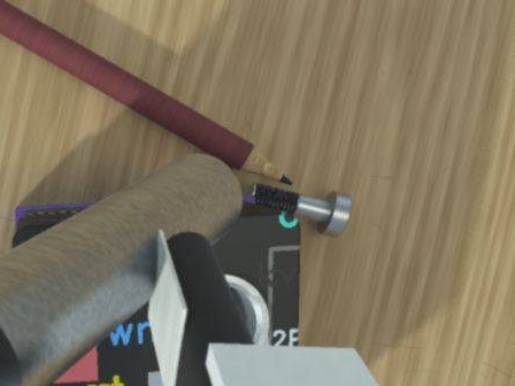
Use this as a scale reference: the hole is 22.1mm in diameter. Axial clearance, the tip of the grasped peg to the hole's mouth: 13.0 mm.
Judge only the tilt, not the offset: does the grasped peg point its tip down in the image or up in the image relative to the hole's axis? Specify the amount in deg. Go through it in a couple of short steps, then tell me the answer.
Tip at (198, 198)
50 mm back along its center line: (105, 262)
If it were straight, that would be at (254, 216)
The difference has a component of 51.0 px down in the image
At about 5.39 px/mm, that's 51.0 / 5.39 = 9.5 mm
Its back end leans asin(9.5 / 50) = 11° that way, so its tip points up in the image
=> up, 11 deg
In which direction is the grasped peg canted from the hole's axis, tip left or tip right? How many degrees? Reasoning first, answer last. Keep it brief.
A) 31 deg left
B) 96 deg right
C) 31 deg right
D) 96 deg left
Tip at (198, 198)
50 mm back along its center line: (105, 262)
If it were straight, that would be at (254, 216)
The difference has a component of 138.9 px left
At about 5.35 px/mm, that's 138.9 / 5.35 = 26.0 mm
Its back end leans asin(26.0 / 50) = 31° that way, so its tip points right
=> C
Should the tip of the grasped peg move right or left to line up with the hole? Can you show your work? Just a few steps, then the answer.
Tip at (198, 198), hole at (217, 325)
Gap along the axis ≈ 13.0 mm
Pushed straight in, it lands at (188, 195)
Its miss has a component of 34.4 px left
Scale that way ≈ 3.74 px/mm
Offset = 34.4 / 3.74 = 9.2 mm
=> right
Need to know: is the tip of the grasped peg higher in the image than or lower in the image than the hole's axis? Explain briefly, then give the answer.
Tip at (198, 198), hole at (217, 325)
Gap along the axis ≈ 13.0 mm
Pushed straight in, it lands at (188, 195)
Its miss has a component of 130.8 px up in the image
Scale that way ≈ 3.75 px/mm
Offset = 130.8 / 3.75 = 34.9 mm
=> higher
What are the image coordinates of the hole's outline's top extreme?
(219, 285)
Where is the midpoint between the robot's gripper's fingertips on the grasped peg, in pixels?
(53, 270)
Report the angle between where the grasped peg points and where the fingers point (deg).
31 deg
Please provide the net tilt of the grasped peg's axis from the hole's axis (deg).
34 deg
